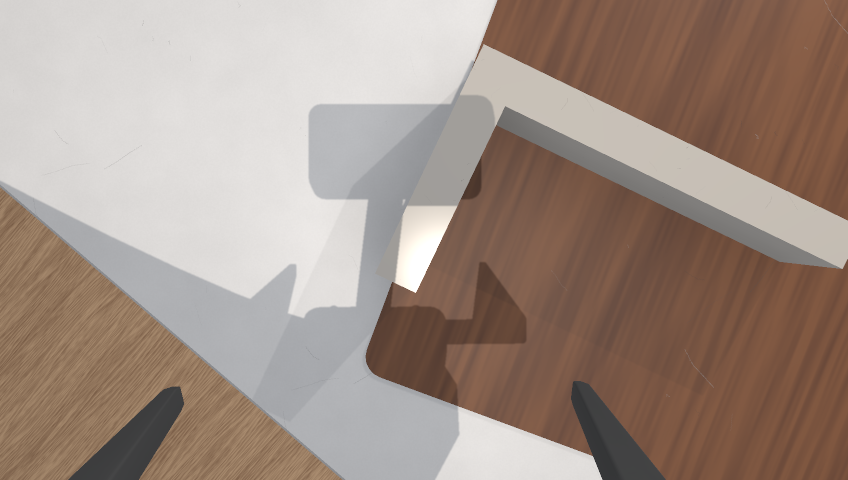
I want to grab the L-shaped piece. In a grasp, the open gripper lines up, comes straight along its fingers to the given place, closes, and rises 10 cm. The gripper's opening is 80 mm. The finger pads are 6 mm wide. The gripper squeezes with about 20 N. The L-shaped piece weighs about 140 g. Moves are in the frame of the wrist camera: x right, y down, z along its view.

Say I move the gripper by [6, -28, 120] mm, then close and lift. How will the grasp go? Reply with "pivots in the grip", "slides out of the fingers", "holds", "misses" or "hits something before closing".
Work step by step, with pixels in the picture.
Open fingertips: [325, 248] and [504, 245]
Their height above the table: 9 mm
Way in: clear.
The fingers overlap it by 28 mm from their tips.
Width at the pads: 24 mm
Once gripped, the pads press on it about 10° from head-on.
Weight: about 140 g
Center of mass: [577, 172]
That's more twist than the pads can resist.
Answer: pivots in the grip

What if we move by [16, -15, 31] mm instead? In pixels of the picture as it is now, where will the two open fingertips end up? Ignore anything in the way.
[296, 301] and [596, 297]

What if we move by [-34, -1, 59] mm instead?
[165, 334] and [412, 330]

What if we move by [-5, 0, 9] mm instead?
[179, 382] and [536, 377]

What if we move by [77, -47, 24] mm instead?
[531, 181] and [846, 177]

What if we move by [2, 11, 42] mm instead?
[260, 390] and [536, 386]
